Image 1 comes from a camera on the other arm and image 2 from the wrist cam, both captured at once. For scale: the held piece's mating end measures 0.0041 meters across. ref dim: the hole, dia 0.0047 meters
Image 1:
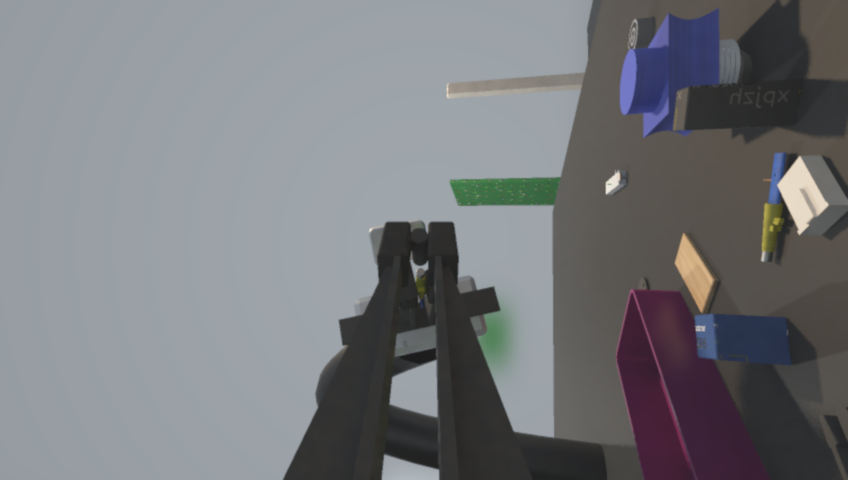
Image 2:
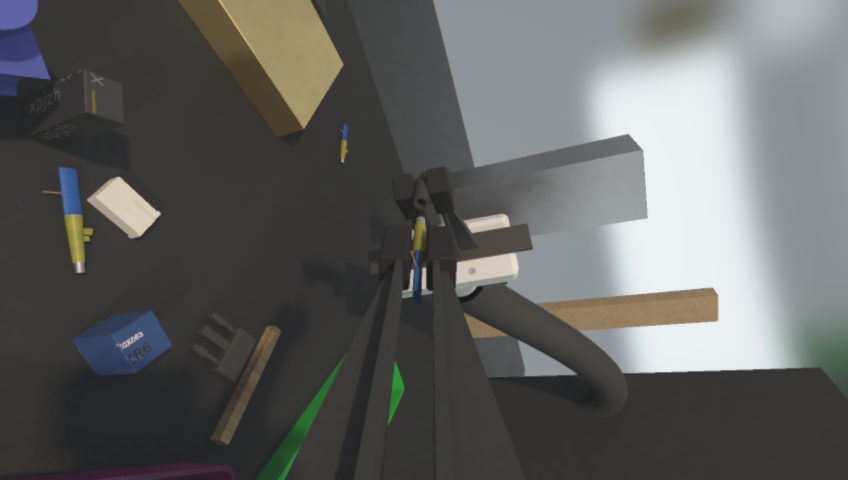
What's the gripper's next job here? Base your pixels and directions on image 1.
It's lined up and straight, so guide it straight in.
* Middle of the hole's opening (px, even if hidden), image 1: (420, 258)
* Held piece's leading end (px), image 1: (420, 271)
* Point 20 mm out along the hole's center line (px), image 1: (421, 274)
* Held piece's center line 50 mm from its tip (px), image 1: (422, 300)
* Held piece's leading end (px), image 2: (420, 220)
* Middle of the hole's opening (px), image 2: (421, 203)
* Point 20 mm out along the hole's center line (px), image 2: (420, 223)
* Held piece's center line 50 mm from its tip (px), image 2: (417, 291)
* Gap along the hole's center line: 17.0 mm
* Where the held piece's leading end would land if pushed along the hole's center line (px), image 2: (421, 202)
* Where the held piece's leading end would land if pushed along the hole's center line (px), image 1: (419, 258)
